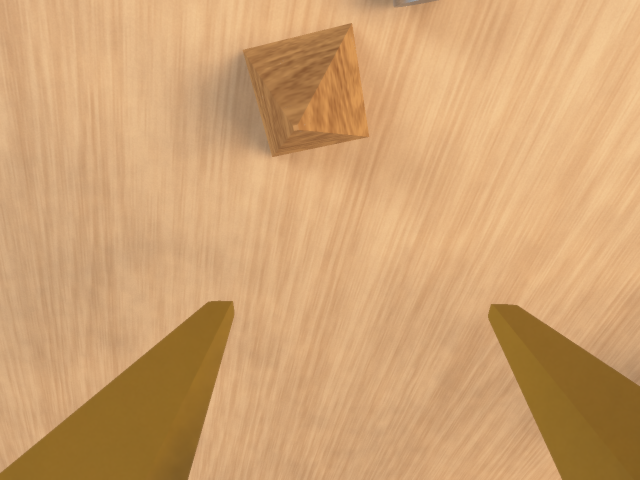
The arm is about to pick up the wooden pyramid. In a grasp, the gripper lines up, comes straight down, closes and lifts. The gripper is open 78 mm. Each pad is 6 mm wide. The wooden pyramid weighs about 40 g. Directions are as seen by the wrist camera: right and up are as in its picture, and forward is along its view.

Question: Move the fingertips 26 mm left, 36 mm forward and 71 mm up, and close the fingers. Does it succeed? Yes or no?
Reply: Yes

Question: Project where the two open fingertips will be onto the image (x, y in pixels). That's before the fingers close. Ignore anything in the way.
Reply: (190, 115) and (383, 115)

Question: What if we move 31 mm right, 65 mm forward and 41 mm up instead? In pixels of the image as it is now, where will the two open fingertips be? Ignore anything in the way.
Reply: (330, 197) and (493, 198)

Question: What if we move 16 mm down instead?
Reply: (235, 357) and (490, 361)
